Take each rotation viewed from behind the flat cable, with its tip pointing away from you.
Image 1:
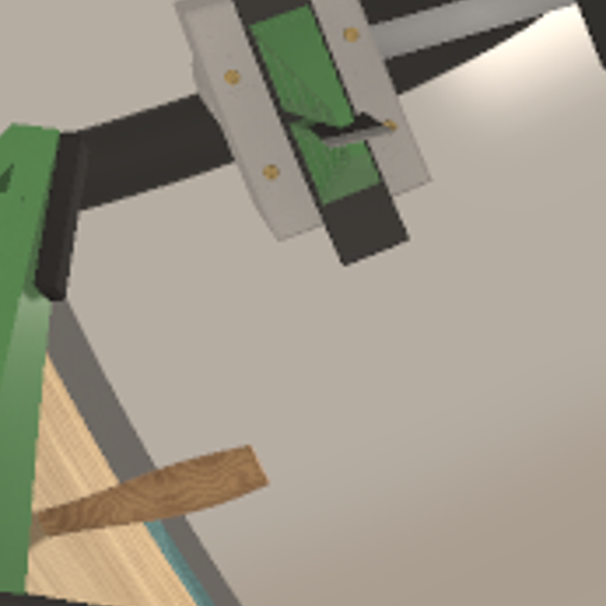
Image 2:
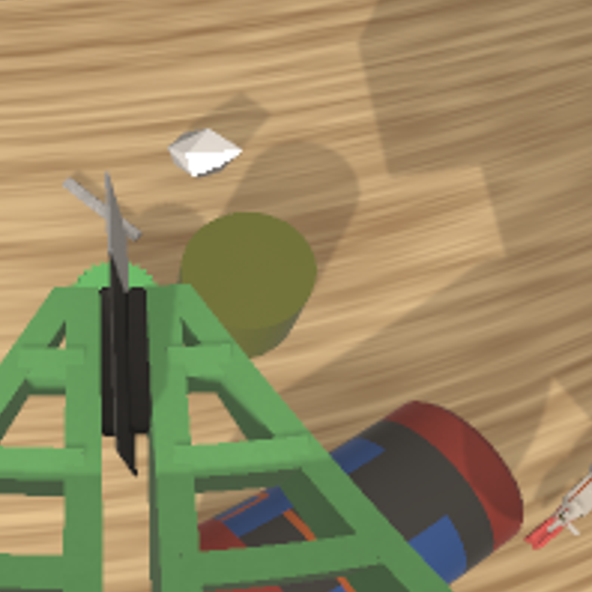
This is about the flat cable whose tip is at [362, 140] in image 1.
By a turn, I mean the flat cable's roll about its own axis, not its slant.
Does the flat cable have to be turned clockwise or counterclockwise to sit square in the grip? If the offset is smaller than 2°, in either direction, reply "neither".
clockwise

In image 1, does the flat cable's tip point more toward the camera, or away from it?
toward

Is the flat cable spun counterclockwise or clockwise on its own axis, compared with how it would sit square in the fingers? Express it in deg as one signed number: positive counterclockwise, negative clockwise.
8.7
